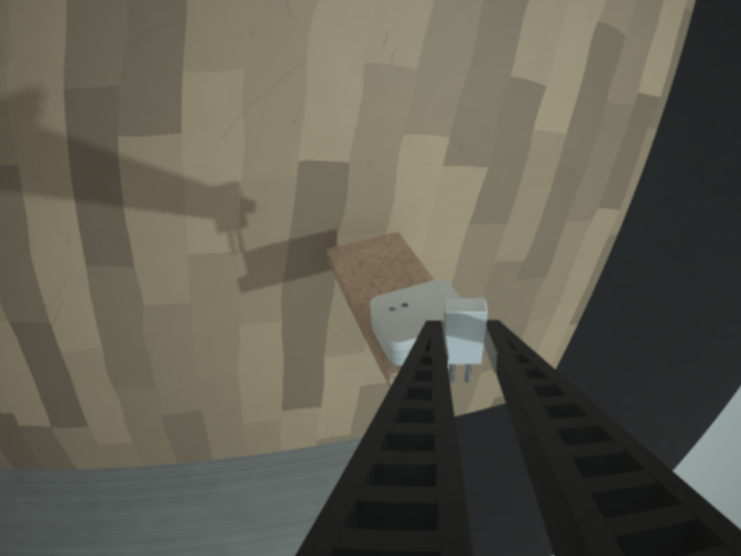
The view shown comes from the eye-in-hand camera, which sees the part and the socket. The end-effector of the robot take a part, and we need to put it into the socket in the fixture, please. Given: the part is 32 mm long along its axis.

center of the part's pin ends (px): (459, 380)
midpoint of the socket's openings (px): (398, 306)
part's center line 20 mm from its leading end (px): (463, 336)
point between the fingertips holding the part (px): (462, 328)
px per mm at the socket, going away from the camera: 1.8
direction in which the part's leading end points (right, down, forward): [0.01, 0.84, 0.55]
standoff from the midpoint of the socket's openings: 1 mm
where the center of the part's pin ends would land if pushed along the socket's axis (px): (459, 382)
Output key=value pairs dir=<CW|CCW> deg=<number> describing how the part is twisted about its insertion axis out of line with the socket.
dir=CW deg=25
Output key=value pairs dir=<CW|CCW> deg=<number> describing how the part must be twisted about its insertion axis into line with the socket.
dir=CCW deg=25
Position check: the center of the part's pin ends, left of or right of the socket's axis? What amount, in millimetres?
21 mm right
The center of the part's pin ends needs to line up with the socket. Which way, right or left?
left
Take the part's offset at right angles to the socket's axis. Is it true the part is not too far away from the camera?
Yes
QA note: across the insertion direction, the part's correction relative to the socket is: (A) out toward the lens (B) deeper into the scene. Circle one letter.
B
